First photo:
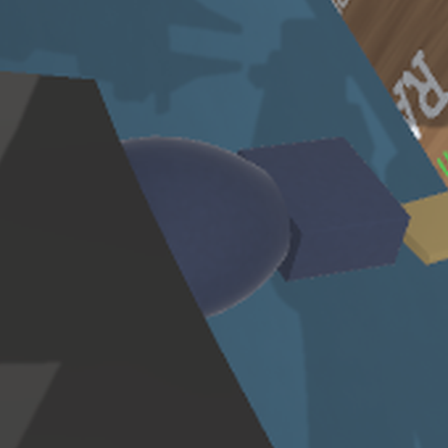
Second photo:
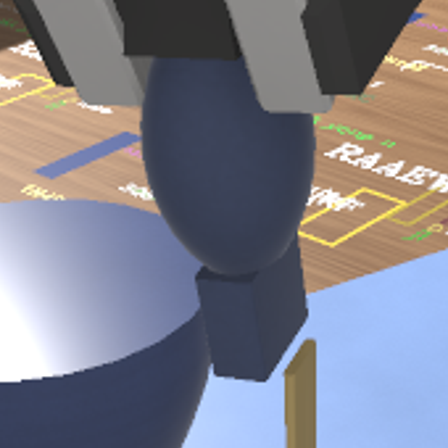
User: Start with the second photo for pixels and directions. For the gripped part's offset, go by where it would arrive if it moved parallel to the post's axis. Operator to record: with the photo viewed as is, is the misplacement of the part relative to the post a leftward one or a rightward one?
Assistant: Leftward
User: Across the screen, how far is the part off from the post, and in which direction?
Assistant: 3.7 mm to the left
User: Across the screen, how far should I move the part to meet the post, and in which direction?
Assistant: 3.7 mm to the right
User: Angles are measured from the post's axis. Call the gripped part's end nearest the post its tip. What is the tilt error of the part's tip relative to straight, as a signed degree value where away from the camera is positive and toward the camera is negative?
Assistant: +3°
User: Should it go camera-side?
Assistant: No.
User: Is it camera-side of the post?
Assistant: Yes.
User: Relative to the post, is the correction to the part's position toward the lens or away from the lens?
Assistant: Away from the lens
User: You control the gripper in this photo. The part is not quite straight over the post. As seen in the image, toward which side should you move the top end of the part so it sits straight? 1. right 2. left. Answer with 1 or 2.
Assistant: 1
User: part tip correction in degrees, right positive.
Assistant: -6
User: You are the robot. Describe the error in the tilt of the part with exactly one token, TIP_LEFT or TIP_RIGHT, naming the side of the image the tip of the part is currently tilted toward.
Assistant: TIP_RIGHT
